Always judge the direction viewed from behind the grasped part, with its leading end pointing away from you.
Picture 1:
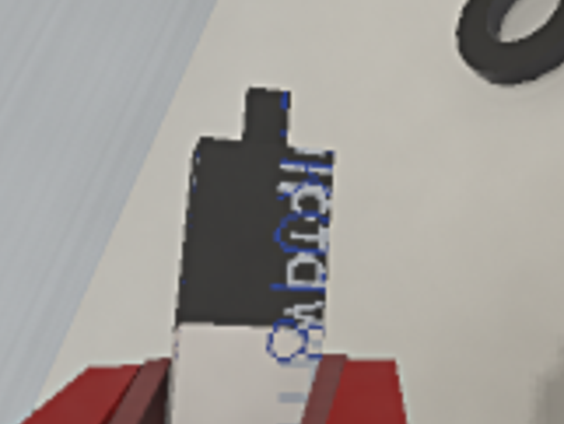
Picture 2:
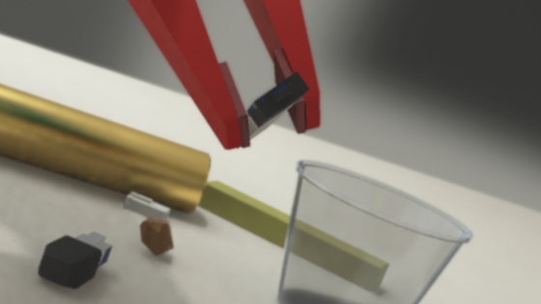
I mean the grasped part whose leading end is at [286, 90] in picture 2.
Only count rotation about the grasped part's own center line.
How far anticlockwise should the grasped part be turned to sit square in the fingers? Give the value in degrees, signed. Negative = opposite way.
21
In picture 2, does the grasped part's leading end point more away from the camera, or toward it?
Toward
